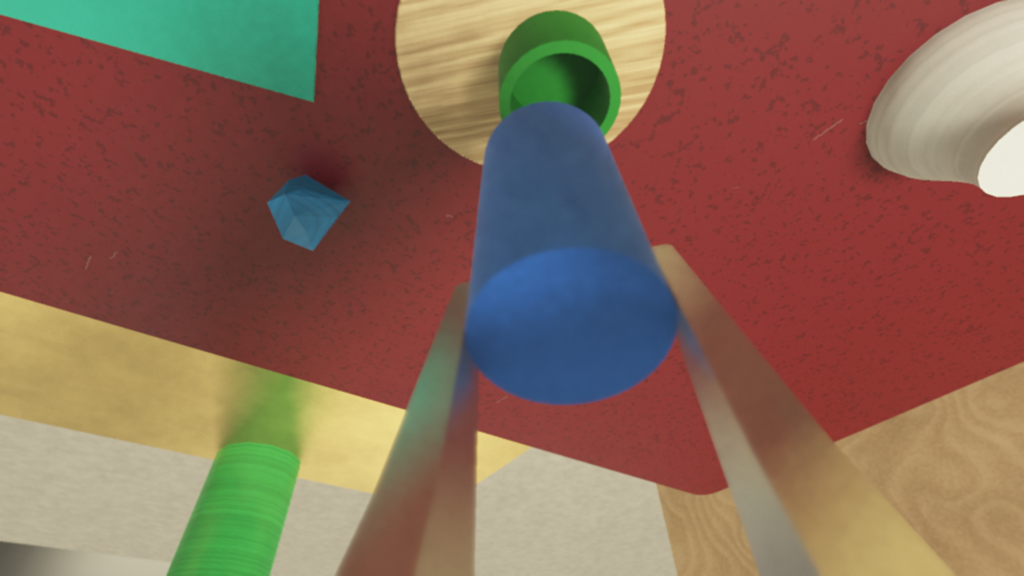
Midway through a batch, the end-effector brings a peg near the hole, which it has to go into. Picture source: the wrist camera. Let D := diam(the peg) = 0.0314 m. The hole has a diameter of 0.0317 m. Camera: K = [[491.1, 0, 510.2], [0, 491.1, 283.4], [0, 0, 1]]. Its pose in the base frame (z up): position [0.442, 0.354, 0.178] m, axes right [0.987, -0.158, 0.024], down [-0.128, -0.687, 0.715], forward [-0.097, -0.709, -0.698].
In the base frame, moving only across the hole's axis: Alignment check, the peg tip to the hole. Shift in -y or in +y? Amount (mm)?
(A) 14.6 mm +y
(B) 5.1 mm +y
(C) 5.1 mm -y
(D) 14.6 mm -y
C
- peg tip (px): (546, 165)

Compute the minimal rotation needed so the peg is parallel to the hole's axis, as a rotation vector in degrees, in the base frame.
[9, 0, 0]

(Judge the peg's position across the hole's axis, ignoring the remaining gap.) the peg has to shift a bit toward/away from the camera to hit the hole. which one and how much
away, 5.5 mm

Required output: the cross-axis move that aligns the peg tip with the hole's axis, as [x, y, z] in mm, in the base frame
[6.9, -5.1, 0.0]
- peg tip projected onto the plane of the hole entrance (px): (536, 92)
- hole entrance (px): (559, 104)
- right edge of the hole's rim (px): (610, 93)

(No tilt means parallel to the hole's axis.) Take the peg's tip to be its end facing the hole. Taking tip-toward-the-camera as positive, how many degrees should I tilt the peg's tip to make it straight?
9 degrees

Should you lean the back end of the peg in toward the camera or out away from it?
away
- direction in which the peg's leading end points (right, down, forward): [0.00, -0.60, 0.80]
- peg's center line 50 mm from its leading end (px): (563, 284)

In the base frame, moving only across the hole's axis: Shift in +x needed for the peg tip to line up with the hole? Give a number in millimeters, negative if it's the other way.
6.9
